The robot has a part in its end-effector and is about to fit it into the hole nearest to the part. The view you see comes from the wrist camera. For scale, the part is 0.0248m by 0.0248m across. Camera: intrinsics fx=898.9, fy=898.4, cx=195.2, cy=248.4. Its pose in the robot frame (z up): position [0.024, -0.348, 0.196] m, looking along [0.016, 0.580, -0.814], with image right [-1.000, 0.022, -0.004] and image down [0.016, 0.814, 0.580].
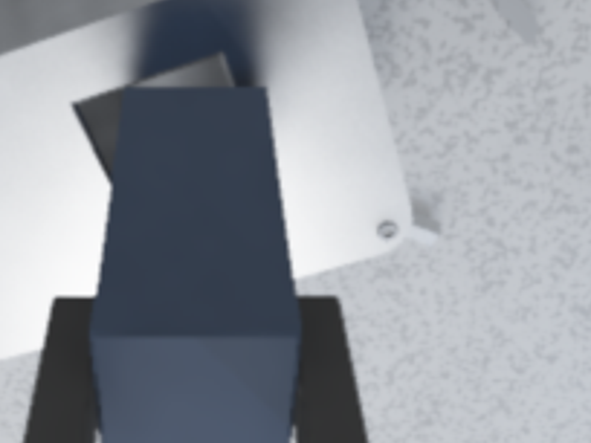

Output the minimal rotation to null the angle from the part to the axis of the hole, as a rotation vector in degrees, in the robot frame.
[1, 0, 0]
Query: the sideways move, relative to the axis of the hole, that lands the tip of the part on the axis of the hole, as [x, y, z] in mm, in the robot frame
[4.1, 0.6, 0.0]
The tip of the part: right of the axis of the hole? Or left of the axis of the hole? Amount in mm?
right, 4 mm
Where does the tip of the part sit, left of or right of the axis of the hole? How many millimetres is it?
right, 4 mm
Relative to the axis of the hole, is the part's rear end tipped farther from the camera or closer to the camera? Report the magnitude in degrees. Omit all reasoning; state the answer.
farther, 0.9°
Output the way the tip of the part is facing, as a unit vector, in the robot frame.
[0.00, -0.02, -1.00]
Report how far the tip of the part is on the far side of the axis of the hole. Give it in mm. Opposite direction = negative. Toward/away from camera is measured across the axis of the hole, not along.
-1
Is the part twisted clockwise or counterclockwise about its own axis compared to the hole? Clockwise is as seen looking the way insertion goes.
clockwise
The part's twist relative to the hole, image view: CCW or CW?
CW
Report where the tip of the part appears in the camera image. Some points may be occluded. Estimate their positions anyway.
(195, 146)
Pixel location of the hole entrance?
(173, 146)
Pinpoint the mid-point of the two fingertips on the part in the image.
(195, 317)
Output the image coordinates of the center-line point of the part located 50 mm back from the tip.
(195, 328)
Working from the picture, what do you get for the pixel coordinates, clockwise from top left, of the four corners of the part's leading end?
(128, 88), (263, 88), (257, 200), (133, 200)
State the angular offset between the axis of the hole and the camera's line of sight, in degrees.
29.0°
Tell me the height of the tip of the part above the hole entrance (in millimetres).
1 mm
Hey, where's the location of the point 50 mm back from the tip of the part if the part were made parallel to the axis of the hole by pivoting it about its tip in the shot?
(194, 324)
